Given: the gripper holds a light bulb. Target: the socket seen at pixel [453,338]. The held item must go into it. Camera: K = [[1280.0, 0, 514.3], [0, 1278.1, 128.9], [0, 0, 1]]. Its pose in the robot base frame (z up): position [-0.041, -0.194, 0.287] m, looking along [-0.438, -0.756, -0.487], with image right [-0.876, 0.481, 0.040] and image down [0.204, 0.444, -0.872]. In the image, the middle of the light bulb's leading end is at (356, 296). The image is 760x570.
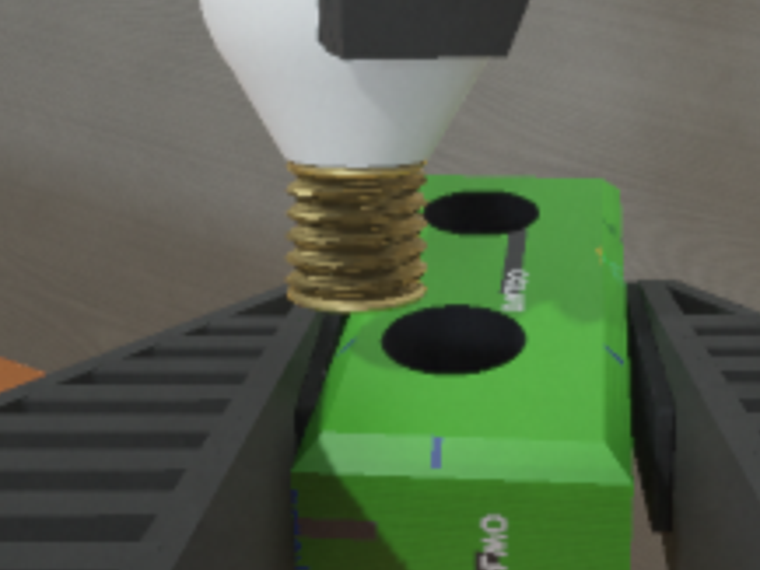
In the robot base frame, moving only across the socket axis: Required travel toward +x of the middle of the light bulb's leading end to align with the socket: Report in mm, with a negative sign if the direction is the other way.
-10.1
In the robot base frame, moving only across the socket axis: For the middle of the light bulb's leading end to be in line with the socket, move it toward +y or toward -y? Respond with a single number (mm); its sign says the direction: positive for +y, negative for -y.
-2.2
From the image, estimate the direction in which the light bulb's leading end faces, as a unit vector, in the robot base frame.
[0.16, 0.34, -0.93]
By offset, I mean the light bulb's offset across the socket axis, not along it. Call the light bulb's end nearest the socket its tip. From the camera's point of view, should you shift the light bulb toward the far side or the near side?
The far side
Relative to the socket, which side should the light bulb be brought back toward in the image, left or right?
Right
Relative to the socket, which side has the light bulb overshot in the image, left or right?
Left
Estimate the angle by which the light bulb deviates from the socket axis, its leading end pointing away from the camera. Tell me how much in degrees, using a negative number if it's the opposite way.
-12
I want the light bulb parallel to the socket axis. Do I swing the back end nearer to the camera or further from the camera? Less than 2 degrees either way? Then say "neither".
Nearer
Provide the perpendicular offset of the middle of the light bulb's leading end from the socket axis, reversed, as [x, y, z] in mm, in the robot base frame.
[-10.1, -2.2, -0.8]
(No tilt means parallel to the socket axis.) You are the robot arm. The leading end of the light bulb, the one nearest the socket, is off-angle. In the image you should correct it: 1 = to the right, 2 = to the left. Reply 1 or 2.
1
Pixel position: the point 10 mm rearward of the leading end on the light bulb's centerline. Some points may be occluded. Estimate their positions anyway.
(357, 179)
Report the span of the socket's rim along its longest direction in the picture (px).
146
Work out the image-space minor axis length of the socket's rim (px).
71
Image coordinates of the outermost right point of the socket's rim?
(526, 335)
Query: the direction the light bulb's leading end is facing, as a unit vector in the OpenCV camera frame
[-0.02, 0.99, 0.13]
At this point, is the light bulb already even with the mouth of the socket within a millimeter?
No
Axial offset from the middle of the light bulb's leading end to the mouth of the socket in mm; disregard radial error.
7.8 mm
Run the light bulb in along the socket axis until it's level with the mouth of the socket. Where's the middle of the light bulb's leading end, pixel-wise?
(360, 377)
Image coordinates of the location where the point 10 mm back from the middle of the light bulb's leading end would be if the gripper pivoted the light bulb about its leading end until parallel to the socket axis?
(352, 186)
